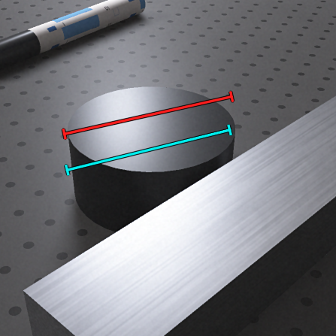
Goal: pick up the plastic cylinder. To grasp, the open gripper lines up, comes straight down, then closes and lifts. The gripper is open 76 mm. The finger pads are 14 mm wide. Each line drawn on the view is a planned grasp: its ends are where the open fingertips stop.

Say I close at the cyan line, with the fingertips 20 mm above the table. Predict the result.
It's held firmly, and lifts cleanly.
